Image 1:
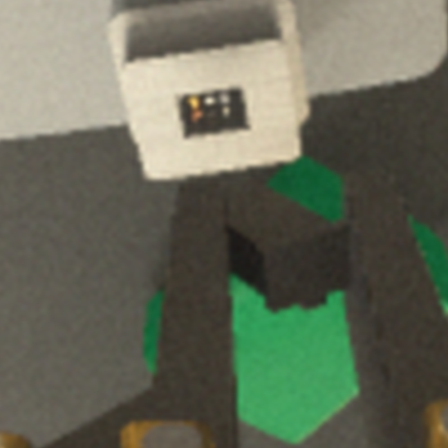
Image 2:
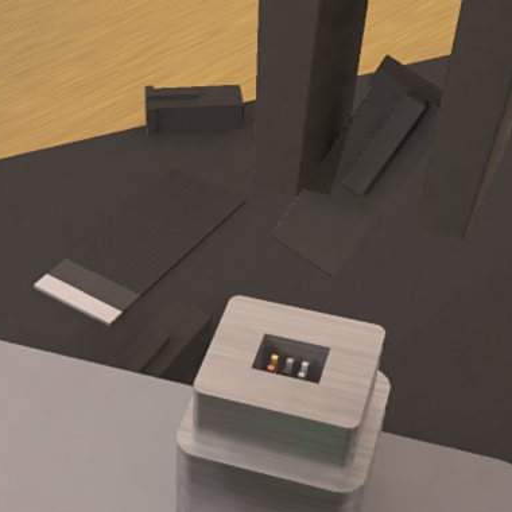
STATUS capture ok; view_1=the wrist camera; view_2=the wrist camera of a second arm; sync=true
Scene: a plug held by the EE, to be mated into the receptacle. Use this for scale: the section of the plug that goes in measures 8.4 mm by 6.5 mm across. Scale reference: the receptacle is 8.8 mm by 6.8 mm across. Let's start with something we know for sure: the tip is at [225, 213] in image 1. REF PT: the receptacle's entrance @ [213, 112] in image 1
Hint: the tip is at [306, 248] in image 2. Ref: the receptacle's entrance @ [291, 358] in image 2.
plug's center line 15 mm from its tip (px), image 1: [280, 249]
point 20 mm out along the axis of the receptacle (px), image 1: [218, 207]
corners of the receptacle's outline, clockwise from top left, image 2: [264, 333], [330, 347], [318, 384], [250, 368]
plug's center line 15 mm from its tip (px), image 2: [382, 142]
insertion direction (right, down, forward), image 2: [0.04, 0.70, 0.71]
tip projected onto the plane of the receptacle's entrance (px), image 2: [292, 366]
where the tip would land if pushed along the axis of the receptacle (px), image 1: [219, 121]
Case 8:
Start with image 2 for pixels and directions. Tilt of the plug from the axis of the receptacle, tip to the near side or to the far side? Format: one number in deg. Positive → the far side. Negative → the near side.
-13.9
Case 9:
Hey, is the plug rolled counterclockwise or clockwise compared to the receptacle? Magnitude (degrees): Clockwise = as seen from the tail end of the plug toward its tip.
clockwise, 3.6 deg
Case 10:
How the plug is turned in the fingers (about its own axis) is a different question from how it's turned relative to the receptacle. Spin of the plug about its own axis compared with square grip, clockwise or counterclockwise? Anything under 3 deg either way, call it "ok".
counterclockwise
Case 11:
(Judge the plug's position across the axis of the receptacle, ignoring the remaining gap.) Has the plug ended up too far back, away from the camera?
No
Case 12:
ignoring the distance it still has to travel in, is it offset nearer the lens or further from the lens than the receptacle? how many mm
nearer the lens, 1.6 mm
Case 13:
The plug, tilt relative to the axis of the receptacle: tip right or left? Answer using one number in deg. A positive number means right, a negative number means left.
-26.5
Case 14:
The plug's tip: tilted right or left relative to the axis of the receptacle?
left
